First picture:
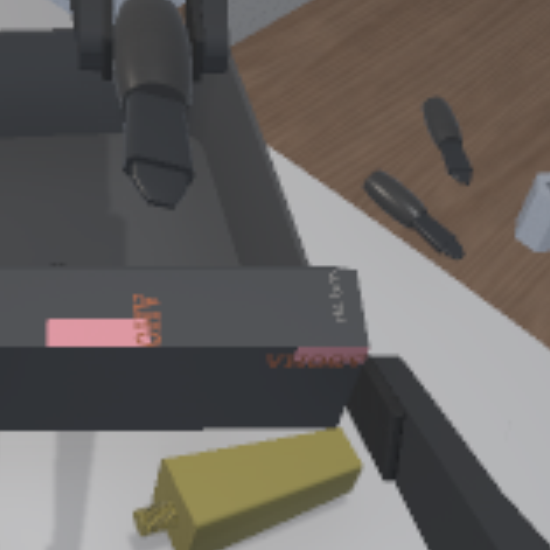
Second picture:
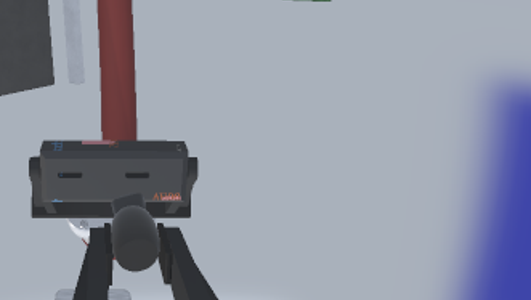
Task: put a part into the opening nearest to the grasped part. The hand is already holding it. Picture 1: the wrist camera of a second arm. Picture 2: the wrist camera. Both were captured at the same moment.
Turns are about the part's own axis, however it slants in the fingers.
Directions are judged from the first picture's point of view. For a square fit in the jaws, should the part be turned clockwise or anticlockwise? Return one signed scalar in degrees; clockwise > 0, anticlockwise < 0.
-16
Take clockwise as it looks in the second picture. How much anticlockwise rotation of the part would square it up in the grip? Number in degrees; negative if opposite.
-16
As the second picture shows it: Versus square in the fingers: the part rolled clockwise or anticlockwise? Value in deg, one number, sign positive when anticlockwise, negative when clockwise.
16
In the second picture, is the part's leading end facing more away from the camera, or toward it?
Away
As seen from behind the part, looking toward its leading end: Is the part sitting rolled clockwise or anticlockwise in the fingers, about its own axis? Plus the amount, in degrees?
16 degrees anticlockwise
